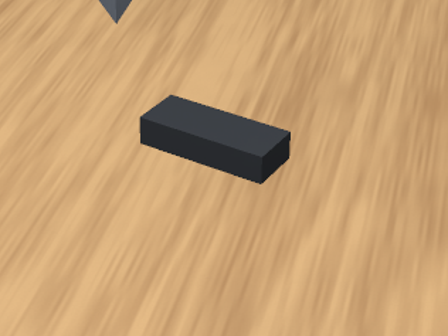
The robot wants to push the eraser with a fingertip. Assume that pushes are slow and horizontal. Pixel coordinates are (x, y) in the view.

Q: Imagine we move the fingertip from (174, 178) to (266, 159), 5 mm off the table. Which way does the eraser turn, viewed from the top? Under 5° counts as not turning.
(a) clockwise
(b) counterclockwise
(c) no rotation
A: b

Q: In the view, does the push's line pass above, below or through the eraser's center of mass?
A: Below it
